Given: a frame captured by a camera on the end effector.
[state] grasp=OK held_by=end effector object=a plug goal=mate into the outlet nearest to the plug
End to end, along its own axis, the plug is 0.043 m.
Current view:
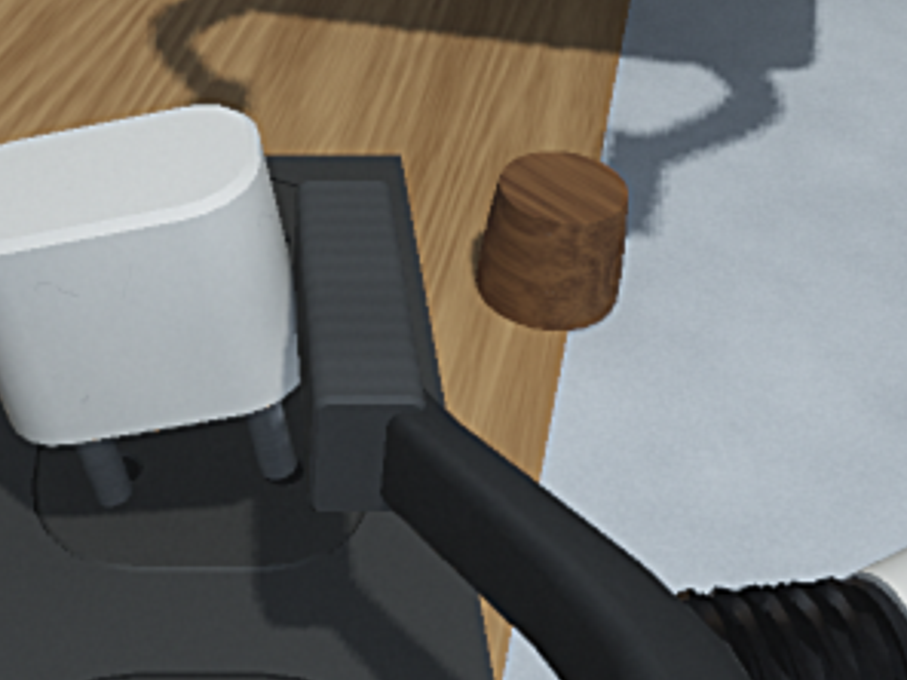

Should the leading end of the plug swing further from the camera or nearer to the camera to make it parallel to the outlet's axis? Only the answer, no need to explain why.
further

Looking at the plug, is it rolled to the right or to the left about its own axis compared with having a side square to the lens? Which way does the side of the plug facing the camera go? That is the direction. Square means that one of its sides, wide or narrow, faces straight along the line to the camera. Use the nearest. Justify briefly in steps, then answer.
Across its leading end, its midline runs from [97, 498] to [297, 465]
Square to the camera, that would run from [98, 515] to [293, 448]
So it's rolled about 14° to the left
Final answer: left

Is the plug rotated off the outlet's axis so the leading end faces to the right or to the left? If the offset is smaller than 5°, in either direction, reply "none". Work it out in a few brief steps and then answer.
Leading end at [196, 481]
30 mm back along its center line: [127, 274]
If it were straight, that would be at [194, 272]
The difference has a component of 67.5 px to the left
At about 9.92 px/mm, that's 67.5 / 9.92 = 6.8 mm
Its tail end leans asin(6.8 / 30) = 13° that way, so its leading end points to the right
Final answer: right

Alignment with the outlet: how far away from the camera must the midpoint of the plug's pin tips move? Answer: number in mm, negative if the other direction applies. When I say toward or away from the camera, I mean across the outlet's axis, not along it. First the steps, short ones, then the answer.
Leading end at [196, 481], outlet at [201, 467]
Gap along the axis ≈ 2.7 mm
Pushed straight in, it lands at [196, 498]
Its miss has a component of 30.4 px nearer to the camera
Scale that way ≈ 6.34 px/mm
Offset = 30.4 / 6.34 = 4.8 mm
Final answer: +4.8

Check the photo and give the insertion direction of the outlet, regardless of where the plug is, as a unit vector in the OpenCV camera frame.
[0.00, 0.79, 0.61]

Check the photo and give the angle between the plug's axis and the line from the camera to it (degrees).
47°

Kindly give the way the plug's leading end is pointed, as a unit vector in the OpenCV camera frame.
[0.23, 0.79, 0.58]

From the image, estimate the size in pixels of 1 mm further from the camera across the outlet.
6.2

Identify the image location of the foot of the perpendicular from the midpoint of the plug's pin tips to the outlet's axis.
[200, 451]

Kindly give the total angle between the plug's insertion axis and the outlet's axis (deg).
13°

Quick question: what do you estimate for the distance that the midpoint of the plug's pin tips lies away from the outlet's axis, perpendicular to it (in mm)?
4.8 mm
